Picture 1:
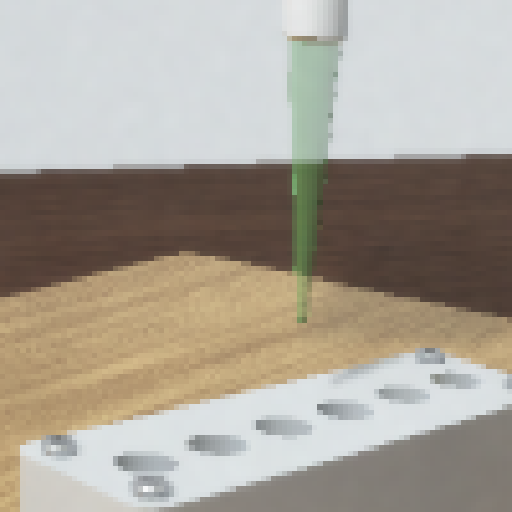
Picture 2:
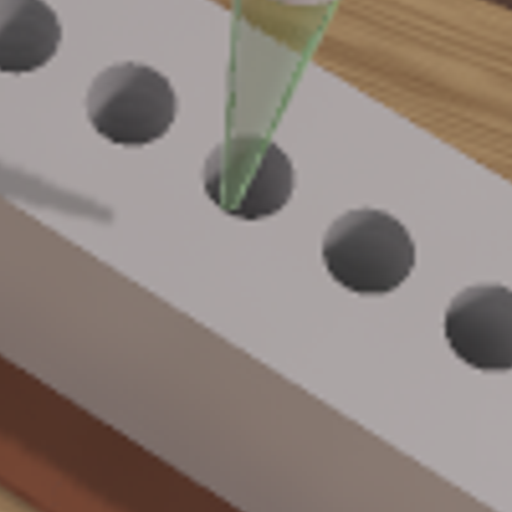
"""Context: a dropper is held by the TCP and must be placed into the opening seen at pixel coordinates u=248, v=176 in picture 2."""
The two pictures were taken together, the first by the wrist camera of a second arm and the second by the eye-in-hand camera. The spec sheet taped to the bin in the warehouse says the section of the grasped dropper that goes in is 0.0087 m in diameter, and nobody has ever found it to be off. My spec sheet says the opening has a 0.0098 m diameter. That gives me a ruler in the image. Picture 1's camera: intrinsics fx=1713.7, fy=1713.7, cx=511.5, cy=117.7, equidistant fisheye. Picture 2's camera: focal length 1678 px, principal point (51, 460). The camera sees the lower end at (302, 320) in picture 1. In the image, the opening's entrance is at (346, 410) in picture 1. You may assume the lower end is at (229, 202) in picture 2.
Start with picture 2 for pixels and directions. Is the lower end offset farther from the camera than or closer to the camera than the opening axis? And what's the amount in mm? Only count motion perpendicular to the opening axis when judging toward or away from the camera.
10.0 mm closer
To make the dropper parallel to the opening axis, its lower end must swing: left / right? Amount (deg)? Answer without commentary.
2 degrees left
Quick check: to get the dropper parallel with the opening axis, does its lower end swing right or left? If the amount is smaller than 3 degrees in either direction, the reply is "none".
none
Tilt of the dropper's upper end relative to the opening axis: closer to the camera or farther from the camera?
Closer
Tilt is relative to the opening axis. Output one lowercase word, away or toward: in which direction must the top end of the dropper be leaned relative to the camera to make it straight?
away
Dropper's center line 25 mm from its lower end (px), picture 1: (308, 174)
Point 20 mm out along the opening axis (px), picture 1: (354, 295)
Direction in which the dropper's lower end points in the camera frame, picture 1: [-0.06, 0.99, 0.09]
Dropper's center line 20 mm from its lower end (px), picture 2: (253, 112)
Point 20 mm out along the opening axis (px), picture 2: (281, 86)
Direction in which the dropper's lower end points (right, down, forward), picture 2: [0.00, 0.23, 0.97]
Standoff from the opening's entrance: 13.5 mm
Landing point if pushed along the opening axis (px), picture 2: (210, 255)
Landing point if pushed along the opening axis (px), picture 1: (297, 396)
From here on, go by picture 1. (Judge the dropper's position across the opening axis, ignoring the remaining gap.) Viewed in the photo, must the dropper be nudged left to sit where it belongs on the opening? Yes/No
No
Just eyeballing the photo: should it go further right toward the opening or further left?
It should go further right.
